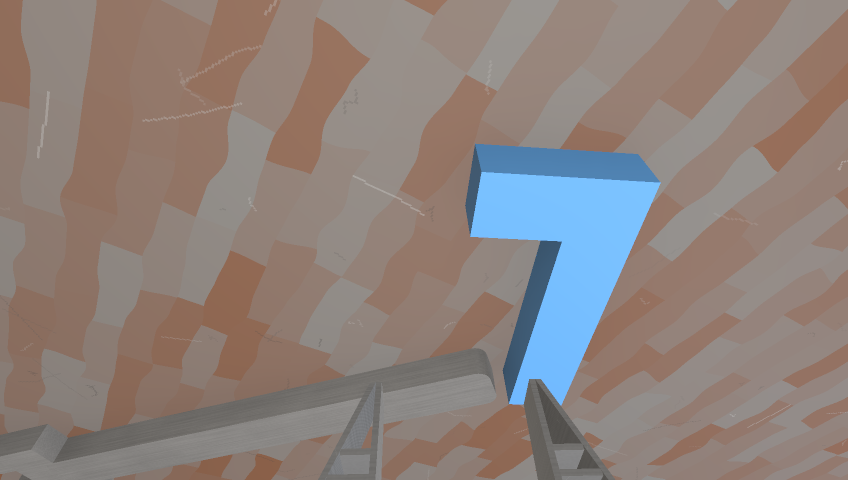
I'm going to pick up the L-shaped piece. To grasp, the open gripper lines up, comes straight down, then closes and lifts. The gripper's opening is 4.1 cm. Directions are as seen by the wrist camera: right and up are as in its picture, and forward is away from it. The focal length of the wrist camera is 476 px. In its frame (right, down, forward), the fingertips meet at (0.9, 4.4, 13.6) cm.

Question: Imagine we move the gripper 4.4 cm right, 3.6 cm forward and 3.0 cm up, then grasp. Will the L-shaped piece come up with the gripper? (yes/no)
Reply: yes
